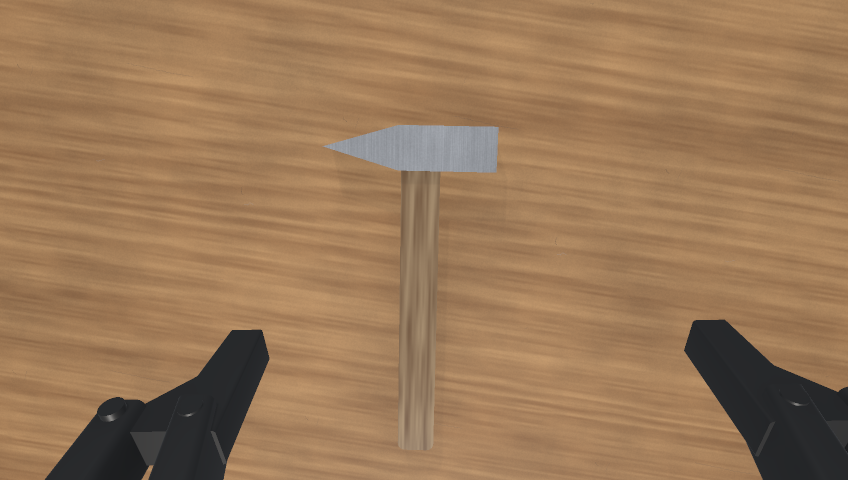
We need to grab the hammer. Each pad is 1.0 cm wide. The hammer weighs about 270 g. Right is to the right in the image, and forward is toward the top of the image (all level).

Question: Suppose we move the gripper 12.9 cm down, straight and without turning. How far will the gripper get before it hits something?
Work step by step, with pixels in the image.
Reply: Path of the gripper's tip: (474, 340) to (453, 246)
Height above the table: 14.4 cm to 1.5 cm
Nothing is in the way.
Answer: All the way
